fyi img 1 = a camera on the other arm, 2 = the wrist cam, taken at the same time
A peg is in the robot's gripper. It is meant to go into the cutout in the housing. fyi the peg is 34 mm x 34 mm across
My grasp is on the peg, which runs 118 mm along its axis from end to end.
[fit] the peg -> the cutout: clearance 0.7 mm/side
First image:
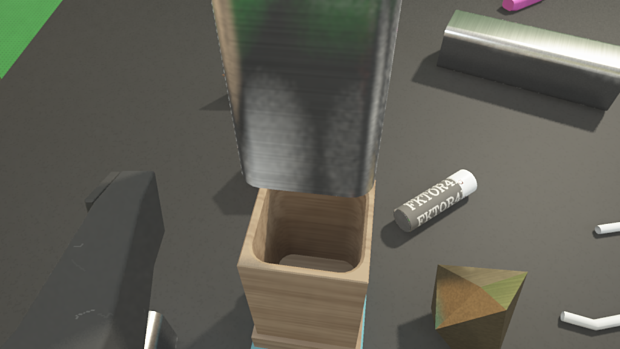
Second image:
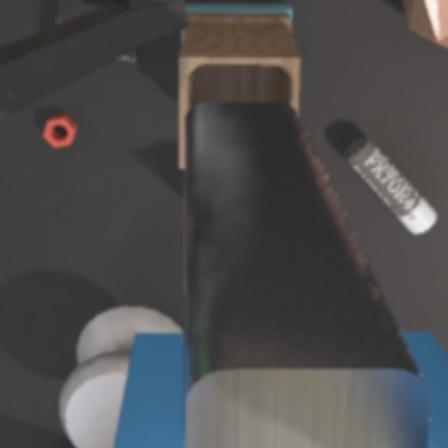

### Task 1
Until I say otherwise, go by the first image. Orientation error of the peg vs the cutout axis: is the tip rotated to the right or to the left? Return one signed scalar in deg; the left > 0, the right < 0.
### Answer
0
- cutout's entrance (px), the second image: [238, 114]
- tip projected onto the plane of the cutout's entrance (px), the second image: [238, 117]
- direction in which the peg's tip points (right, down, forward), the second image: [0.00, -0.29, 0.96]
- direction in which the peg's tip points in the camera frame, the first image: [0.01, 0.69, 0.73]
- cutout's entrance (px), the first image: [311, 219]
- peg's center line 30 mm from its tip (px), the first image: [313, 47]

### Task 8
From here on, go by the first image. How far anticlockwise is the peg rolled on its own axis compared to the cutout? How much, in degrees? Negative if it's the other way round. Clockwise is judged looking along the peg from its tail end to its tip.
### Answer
0

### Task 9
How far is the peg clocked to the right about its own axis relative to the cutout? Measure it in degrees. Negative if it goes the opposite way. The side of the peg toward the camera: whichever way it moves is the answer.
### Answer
0

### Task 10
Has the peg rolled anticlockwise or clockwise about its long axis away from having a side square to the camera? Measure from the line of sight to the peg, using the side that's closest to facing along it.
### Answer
clockwise
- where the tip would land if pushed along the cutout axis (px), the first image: [314, 219]
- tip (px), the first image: [313, 145]
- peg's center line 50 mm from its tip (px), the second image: [258, 238]

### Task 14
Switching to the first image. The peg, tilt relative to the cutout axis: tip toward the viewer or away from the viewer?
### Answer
toward
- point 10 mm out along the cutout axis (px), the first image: [310, 201]
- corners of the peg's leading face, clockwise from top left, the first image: [266, 102], [378, 112], [373, 200], [236, 185]
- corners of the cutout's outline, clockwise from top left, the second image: [187, 64], [292, 65], [288, 163], [187, 161]
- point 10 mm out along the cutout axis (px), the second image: [239, 124]
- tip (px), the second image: [241, 156]
